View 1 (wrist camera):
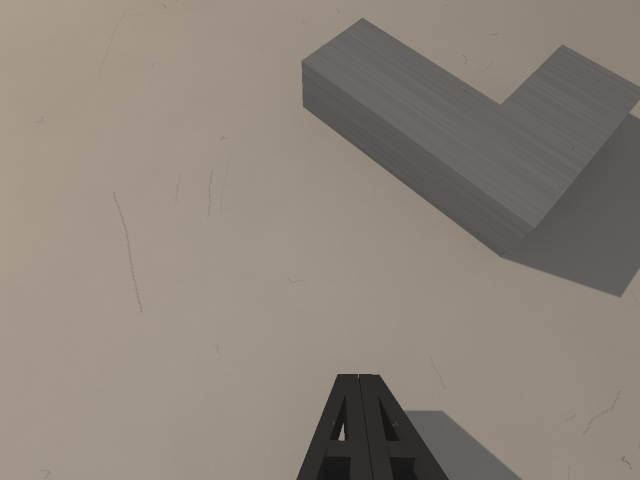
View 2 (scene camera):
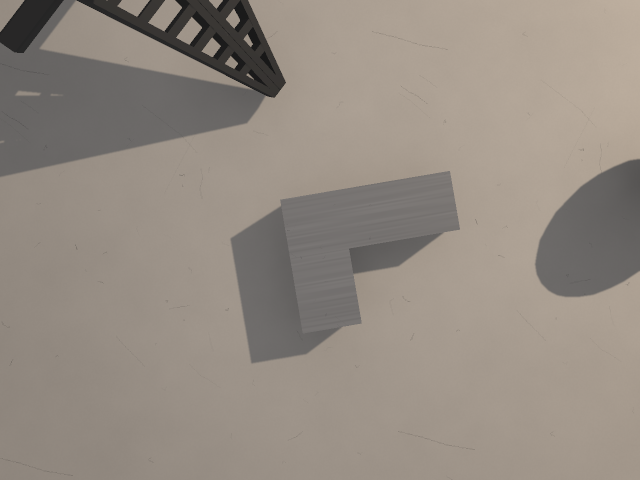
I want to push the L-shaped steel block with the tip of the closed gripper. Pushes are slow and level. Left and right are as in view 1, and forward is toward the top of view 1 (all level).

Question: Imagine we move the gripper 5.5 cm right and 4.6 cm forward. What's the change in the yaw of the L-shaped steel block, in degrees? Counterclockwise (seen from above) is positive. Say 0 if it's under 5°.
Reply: 19

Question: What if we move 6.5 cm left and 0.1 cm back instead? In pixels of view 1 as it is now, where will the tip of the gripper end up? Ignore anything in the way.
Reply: [64, 390]
